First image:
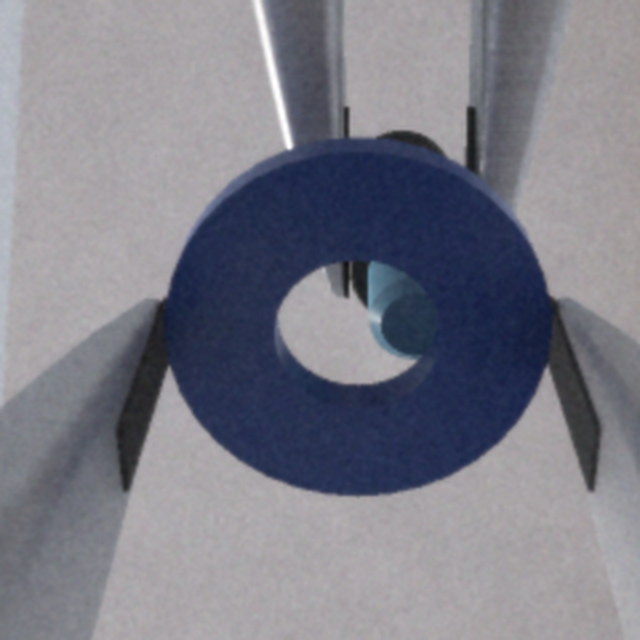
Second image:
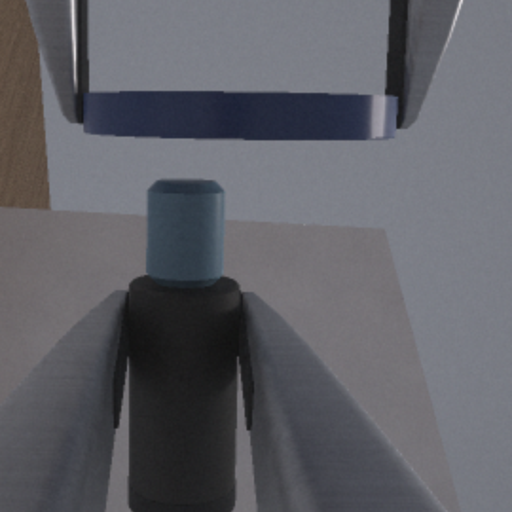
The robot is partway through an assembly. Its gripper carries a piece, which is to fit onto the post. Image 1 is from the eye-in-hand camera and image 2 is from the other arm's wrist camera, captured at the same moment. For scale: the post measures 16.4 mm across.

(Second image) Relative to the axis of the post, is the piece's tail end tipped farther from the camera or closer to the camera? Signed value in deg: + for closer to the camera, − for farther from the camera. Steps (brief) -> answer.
If it were straight, the piece would be seen about 90° from end-on
It's seen about 88° from end-on
Its tail end leans 90 - 88 = 2° closer to the camera, so its leading end points farther from the camera
Answer: 2
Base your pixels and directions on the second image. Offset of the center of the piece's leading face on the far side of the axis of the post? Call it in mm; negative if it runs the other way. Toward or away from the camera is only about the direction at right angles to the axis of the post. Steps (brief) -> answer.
The second image: leading end at [238, 134], post at [186, 180]
The first image: leading end at [357, 315], post at [416, 324]
Let g be the gap along the axis, d the offset away from the second image's camera, and s the offset to the right in the second image
s ≈ 10.3 mm
In the second image it looks 9.3 mm out along the axis: 1.0 g + 0.07 d = 9.3
In the first image it looks -2.5 mm out along the axis: 0.48 g + 0.87 d - 0.13 s = -2.5
Solving: g = 9.8 mm, d = -6.7 mm
Answer: -6.7
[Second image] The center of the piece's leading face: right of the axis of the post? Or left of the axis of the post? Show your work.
Leading end at [238, 134], post at [186, 180]
Gap along the axis ≈ 9.8 mm
Pushed straight on, it lands at [236, 184]
Its miss has a component of 50.7 px right
Scale that way ≈ 4.91 px/mm
Offset = 50.7 / 4.91 = 10.3 mm
Answer: right
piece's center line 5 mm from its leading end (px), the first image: [357, 329]
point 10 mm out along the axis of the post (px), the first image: [419, 353]
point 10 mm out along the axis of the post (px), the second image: [186, 132]
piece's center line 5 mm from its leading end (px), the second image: [238, 108]
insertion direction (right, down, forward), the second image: [-0.02, 0.99, 0.15]
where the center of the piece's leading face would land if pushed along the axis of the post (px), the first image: [357, 288]
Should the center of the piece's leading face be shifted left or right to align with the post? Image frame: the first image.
right
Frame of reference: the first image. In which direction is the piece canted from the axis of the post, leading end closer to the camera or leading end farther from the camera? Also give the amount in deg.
1° farther
